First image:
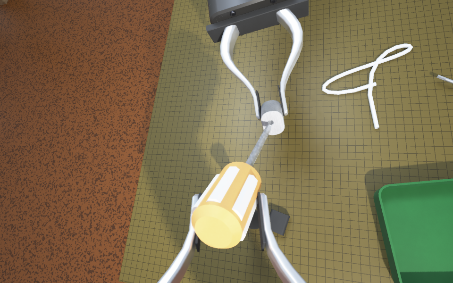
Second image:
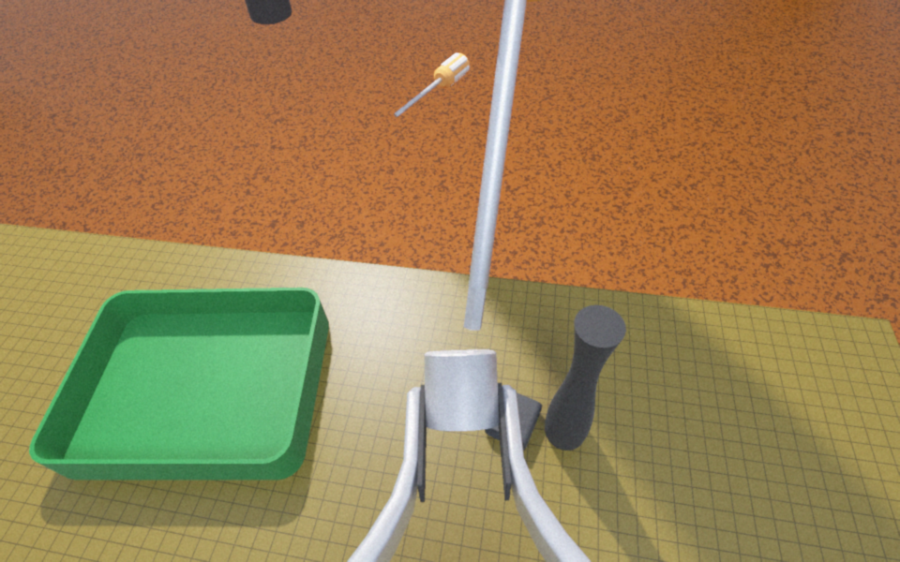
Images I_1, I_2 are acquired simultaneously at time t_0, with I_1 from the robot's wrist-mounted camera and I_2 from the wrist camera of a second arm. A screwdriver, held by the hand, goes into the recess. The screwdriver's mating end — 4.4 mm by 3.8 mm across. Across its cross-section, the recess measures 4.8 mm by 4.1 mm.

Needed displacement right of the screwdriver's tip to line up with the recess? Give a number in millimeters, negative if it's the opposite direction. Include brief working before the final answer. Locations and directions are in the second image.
Tip at (472, 328), recess at (467, 352)
Gap along the axis ≈ 5.5 mm
Pushed straight in, it lands at (473, 351)
Its miss has a component of 6.1 px right
Scale that way ≈ 4.3 px/mm
Offset = 6.1 / 4.3 = 1.4 mm
Answer: -1.4
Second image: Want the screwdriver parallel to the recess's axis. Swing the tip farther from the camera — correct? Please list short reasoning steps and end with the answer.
If it were straight, the screwdriver would be seen about 90° from end-on
It's seen about 73° from end-on
Its tail end leans 90 - 73 = 17° closer to the camera, so its tip points farther from the camera
Answer: no
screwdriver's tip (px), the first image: (268, 127)
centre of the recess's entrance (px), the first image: (270, 122)
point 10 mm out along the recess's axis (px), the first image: (270, 130)
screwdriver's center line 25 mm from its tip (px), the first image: (261, 140)
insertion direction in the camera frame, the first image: [0.10, -0.62, 0.77]
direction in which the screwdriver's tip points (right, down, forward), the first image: [0.33, -0.39, 0.86]
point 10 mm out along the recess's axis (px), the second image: (465, 309)
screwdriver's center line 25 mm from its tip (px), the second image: (486, 221)
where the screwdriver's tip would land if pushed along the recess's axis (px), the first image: (268, 123)
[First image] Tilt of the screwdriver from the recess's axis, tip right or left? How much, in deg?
11° right
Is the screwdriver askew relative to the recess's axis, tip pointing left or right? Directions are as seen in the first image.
right
